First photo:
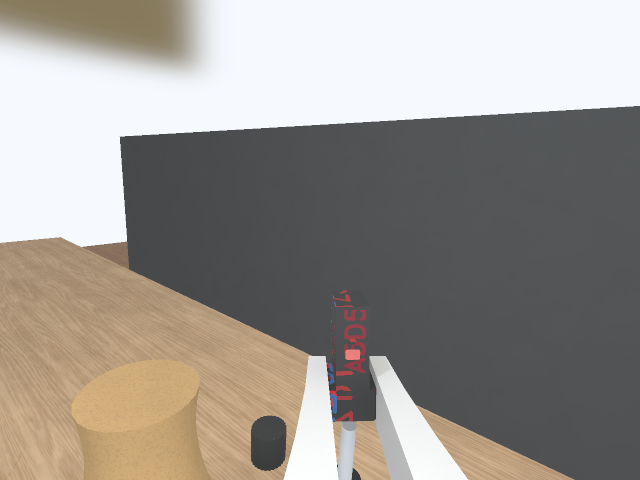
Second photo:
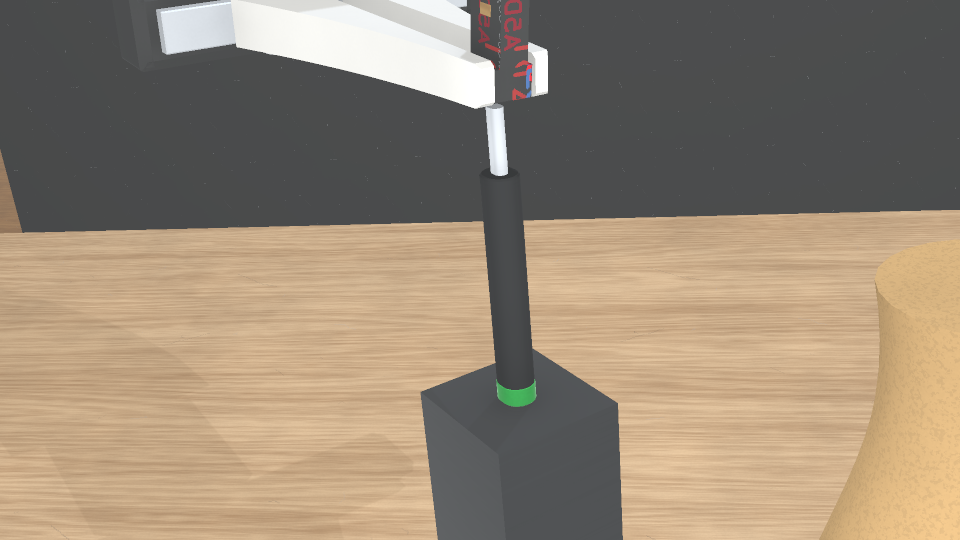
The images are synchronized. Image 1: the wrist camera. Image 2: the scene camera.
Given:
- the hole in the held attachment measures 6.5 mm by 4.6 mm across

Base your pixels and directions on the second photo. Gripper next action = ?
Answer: Tilt the held attachment's tail end 5° left, pivoting on its lower end. Shift the held attachment 1.4 mm left and 2.3 mm away from the camera. Then push it straight on.
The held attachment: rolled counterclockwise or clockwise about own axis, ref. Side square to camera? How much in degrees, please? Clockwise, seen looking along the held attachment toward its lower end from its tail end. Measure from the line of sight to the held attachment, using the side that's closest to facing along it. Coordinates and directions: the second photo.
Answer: Counterclockwise, 33°
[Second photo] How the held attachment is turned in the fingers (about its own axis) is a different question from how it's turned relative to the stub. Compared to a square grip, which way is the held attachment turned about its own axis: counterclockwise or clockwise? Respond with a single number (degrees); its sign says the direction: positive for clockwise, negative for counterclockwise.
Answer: 0
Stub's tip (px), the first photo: (349, 423)
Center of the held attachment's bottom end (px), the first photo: (349, 405)
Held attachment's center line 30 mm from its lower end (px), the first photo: (349, 309)
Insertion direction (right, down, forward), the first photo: [-0.05, 0.97, 0.22]
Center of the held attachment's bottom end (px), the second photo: (498, 93)
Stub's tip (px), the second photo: (494, 106)
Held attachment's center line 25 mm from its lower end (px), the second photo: (499, 6)
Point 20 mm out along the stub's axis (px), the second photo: (488, 37)
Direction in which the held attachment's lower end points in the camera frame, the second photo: [-0.01, 0.90, 0.43]
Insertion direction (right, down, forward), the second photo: [0.08, 0.91, 0.42]
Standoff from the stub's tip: 4.2 mm
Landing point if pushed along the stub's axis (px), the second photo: (499, 107)
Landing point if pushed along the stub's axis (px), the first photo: (348, 417)
